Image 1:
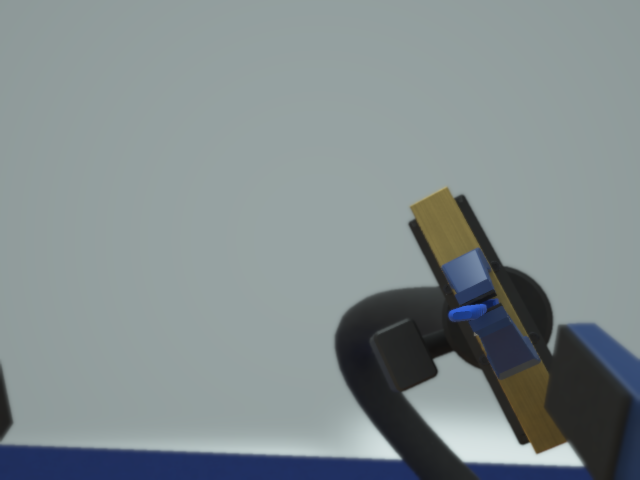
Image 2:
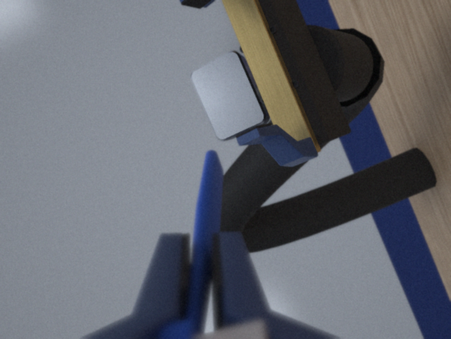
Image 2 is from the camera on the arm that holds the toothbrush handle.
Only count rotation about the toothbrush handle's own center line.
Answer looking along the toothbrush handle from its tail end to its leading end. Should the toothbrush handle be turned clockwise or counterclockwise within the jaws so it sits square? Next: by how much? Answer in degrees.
19.3 degrees clockwise

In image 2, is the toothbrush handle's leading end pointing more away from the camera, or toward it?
away

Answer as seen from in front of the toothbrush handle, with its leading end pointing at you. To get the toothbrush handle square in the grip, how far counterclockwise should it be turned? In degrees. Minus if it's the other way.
19.3

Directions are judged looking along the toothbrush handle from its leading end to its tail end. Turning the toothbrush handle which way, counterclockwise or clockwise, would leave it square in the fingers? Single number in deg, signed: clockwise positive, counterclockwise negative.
-19.3
